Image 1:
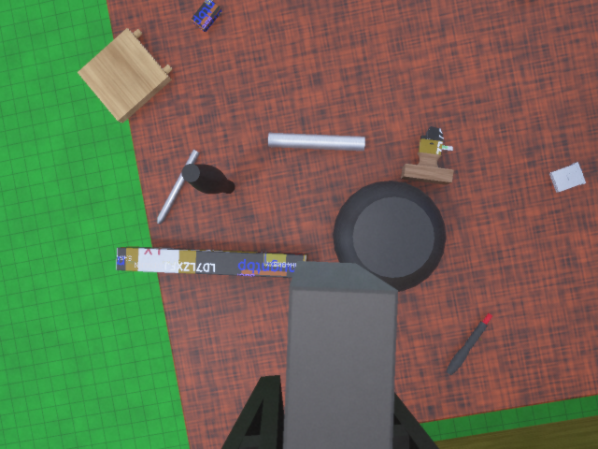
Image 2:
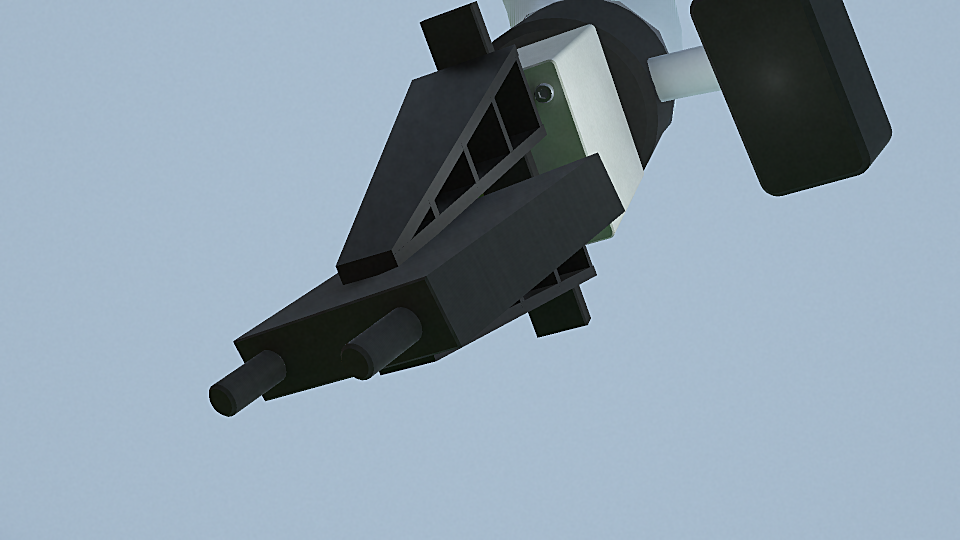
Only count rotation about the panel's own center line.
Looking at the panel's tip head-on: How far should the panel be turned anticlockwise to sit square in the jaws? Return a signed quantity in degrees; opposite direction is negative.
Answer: -7

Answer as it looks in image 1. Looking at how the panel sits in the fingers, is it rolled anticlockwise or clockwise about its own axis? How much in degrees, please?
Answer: clockwise, 7°

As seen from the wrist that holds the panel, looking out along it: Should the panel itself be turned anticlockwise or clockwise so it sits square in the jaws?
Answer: anticlockwise

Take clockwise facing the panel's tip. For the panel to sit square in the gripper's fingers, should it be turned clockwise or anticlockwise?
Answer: clockwise
